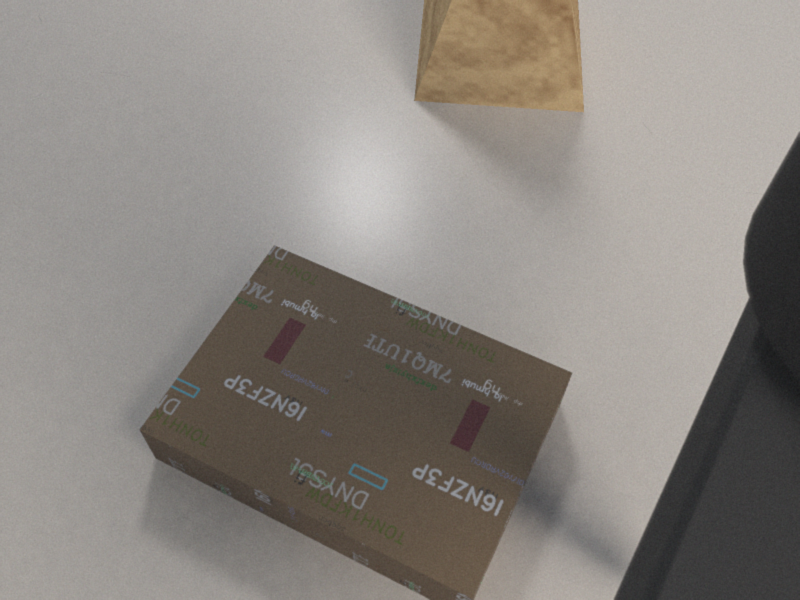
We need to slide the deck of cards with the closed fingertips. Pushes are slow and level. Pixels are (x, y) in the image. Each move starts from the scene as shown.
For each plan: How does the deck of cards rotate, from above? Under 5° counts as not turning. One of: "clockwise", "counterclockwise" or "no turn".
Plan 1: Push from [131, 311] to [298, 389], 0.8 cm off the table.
no turn
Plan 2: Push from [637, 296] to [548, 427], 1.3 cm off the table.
clockwise
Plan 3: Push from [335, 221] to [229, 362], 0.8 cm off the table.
counterclockwise
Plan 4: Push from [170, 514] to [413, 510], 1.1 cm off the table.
counterclockwise
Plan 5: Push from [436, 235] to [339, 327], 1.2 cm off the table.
counterclockwise
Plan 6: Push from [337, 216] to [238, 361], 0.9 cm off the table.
counterclockwise
